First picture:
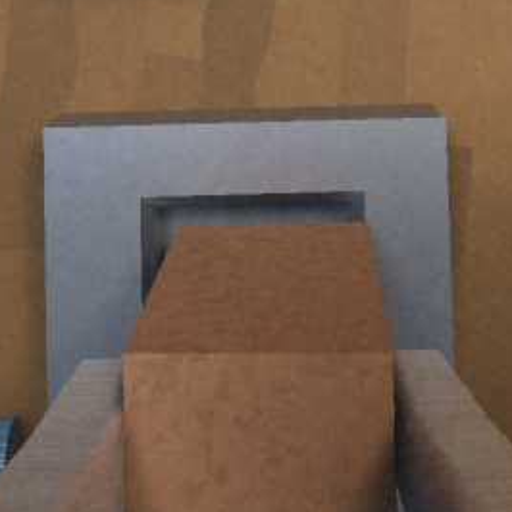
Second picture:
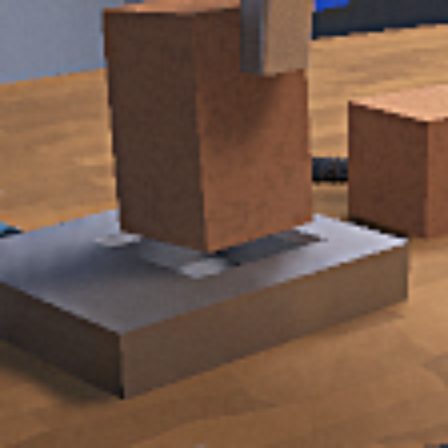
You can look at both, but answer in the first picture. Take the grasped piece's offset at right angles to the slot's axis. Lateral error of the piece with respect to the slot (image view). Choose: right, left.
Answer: Right
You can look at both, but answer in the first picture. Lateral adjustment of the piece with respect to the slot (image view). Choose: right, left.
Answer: Left
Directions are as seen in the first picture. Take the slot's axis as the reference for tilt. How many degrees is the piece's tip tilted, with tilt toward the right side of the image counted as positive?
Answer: 3.6°
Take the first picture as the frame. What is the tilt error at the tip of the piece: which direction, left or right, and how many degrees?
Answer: Right, 3.6°
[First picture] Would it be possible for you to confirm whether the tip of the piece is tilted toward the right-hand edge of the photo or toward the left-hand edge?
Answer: It is tilted toward the right-hand edge.
